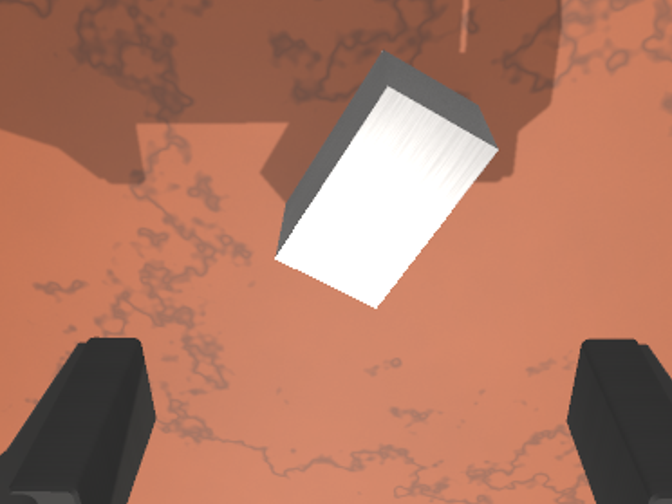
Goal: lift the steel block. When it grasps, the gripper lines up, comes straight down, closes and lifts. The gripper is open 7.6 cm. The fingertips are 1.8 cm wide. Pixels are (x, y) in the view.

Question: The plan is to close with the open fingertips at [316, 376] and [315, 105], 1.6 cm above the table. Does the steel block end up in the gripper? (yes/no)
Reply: no
